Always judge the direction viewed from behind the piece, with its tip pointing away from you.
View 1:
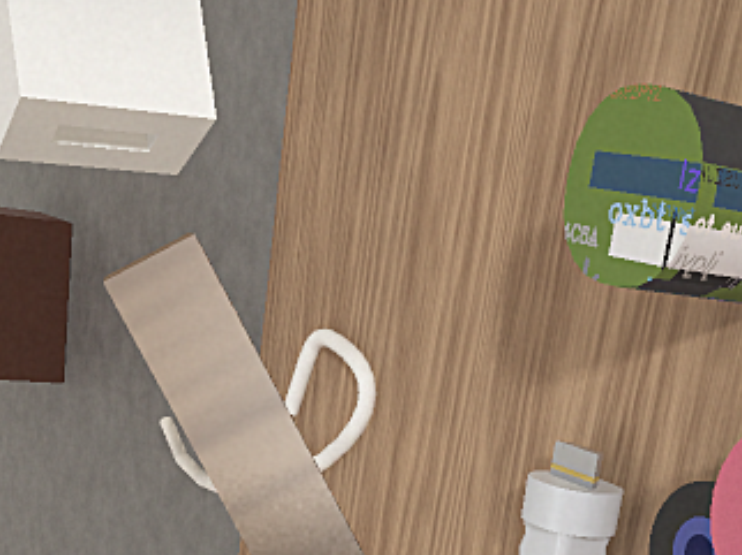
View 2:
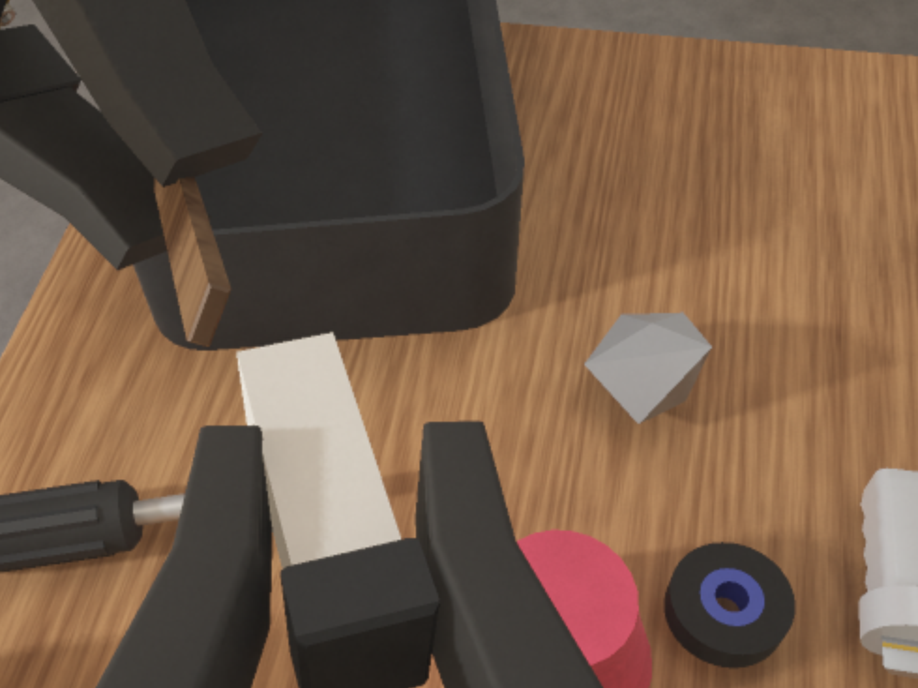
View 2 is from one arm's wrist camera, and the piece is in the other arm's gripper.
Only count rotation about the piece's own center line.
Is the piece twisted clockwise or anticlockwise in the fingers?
Clockwise
